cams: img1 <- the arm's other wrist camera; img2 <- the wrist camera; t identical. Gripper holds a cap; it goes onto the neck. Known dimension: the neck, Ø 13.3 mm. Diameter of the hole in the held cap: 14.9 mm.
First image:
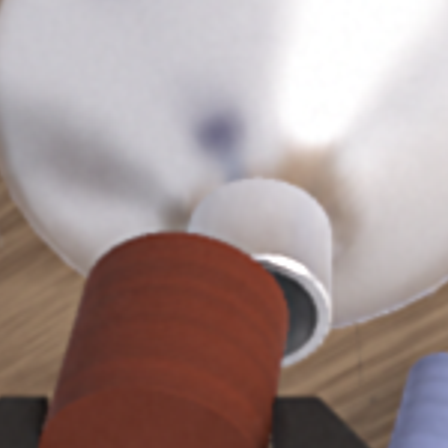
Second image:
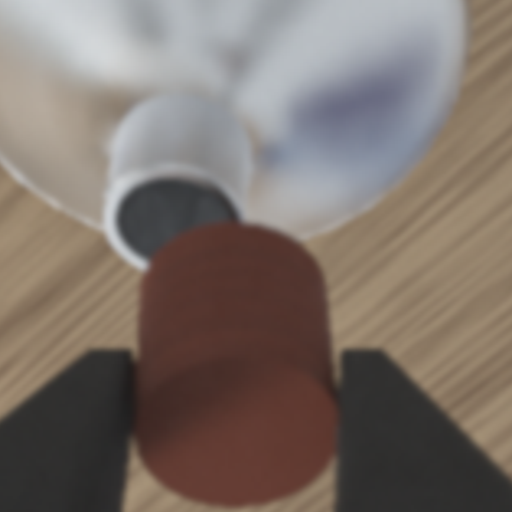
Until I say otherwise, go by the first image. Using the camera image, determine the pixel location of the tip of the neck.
[256, 316]
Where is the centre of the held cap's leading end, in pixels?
[185, 309]
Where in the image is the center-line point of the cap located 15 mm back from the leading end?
[157, 436]
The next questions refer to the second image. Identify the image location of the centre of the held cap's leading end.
[233, 295]
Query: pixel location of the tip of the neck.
[172, 224]
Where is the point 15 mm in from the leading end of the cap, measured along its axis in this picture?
[237, 405]
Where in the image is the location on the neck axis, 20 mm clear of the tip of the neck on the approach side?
[150, 372]
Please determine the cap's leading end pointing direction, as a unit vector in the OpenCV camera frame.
[-0.09, -0.65, 0.76]
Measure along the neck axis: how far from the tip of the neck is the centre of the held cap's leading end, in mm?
4.7 mm
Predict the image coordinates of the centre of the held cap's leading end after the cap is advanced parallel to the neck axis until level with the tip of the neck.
[236, 263]
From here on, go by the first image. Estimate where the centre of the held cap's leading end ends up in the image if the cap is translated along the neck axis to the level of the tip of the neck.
[189, 274]
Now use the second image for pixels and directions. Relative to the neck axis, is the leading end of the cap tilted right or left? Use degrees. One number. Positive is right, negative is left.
-5
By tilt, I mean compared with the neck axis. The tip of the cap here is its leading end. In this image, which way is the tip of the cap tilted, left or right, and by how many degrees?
Left, 5 degrees
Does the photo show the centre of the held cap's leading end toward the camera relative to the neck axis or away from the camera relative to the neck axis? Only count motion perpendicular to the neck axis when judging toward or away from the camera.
away
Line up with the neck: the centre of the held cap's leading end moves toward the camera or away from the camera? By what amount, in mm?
toward, 3.7 mm
